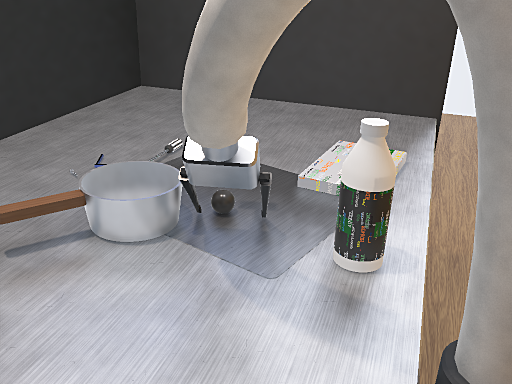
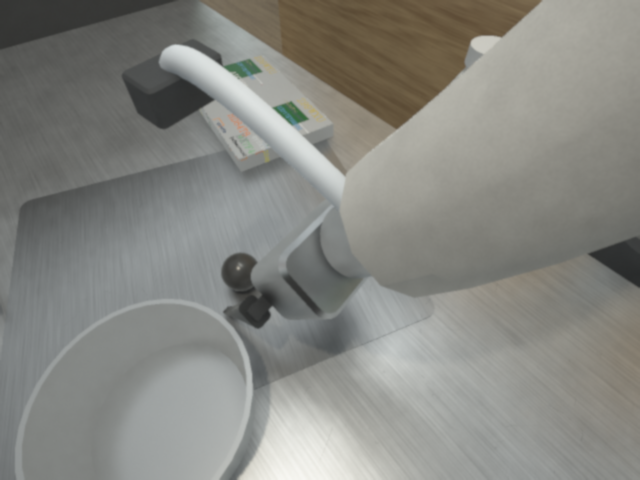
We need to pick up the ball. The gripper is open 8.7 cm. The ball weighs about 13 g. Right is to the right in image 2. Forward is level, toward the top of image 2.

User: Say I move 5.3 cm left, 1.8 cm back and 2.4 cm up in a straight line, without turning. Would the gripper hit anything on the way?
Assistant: Yes.
